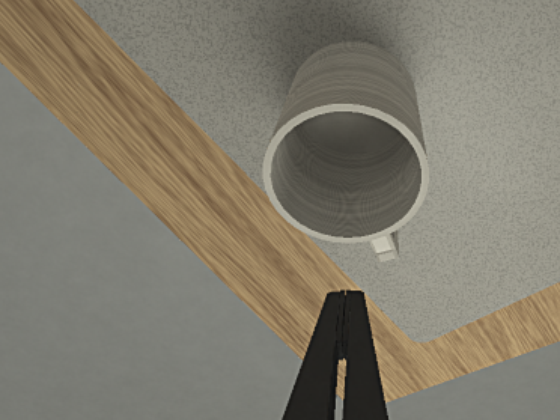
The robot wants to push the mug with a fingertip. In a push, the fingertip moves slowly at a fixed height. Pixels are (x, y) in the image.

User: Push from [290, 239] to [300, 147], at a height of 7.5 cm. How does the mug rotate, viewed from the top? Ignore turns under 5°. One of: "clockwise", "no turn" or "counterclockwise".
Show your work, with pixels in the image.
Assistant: In the image, it goes mostly up.
The center of mass is at [355, 139]. Projected to the push's height, it's at [352, 178].
The push's line passes left of the center of mass.
Pushing up, left of the center of mass, turns it clockwise.
Answer: clockwise
